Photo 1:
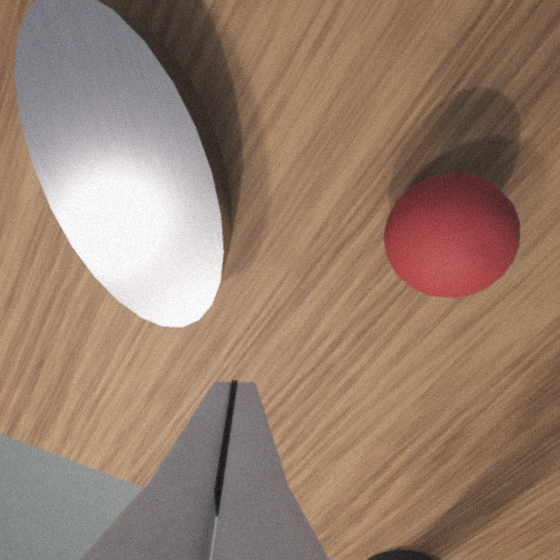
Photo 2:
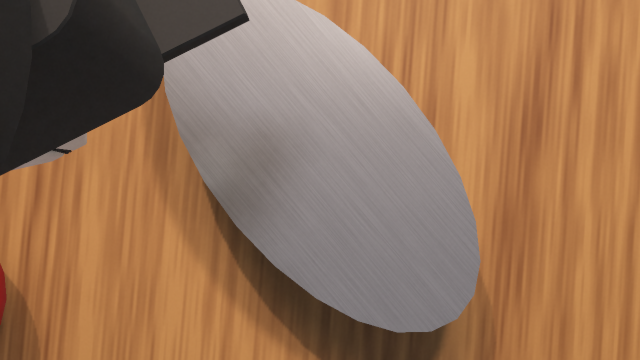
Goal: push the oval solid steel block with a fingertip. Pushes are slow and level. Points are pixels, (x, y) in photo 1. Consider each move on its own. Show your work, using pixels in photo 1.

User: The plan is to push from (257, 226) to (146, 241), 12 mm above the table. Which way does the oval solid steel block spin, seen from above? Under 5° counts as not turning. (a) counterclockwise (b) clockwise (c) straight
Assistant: Center of mass: (143, 181)
Looking along the push, its line passes 37 mm left of the center of mass.
Pushing on the left turns it clockwise.
Answer: b

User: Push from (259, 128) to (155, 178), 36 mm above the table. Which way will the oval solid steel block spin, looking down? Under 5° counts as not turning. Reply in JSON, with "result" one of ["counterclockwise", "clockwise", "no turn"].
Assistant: Center of mass: (143, 181)
The line of the push goes through the center of mass.
That leaves almost no lever to turn it.
Answer: {"result": "no turn"}

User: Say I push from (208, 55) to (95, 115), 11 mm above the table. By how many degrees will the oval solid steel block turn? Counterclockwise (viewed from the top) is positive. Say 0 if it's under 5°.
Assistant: Center of mass: (143, 181)
Looking along the push, its line passes 40 mm right of the center of mass.
Pushing on the right turns it counterclockwise.
Answer: 36

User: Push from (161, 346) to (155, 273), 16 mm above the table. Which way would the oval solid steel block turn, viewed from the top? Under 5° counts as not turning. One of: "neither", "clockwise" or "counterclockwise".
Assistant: Center of mass: (143, 181)
The line of the push goes through the center of mass.
That leaves almost no lever to turn it.
Answer: neither

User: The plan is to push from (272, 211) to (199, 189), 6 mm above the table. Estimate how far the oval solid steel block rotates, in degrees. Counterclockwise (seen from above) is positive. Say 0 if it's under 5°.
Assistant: Center of mass: (143, 181)
The line of the push goes through the center of mass.
That leaves almost no lever to turn it.
Answer: 0
